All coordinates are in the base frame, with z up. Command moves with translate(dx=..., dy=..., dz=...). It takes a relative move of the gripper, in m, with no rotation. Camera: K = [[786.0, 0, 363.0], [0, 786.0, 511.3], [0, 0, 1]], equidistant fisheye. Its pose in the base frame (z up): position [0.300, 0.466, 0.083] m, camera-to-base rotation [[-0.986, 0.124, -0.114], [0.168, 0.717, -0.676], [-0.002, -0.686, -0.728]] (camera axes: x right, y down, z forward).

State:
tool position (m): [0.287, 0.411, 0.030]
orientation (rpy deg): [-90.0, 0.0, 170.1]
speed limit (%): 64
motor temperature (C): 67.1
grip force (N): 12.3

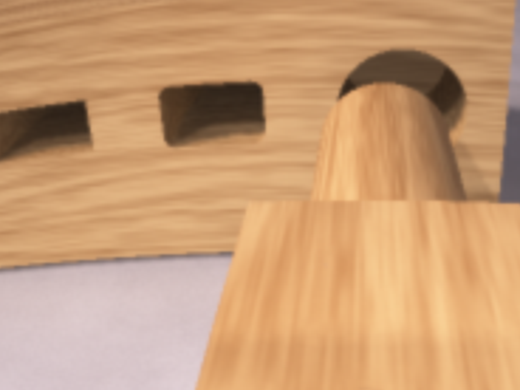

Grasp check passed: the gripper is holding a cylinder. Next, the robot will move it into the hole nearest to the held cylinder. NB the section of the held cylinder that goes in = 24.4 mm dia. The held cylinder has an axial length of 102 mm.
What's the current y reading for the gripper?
0.411
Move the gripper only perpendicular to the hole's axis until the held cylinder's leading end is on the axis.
translate(dx=-0.004, dy=0.001, dz=0.003)
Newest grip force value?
12.3 N
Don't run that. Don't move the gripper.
translate(dx=0.000, dy=0.000, dz=0.000)
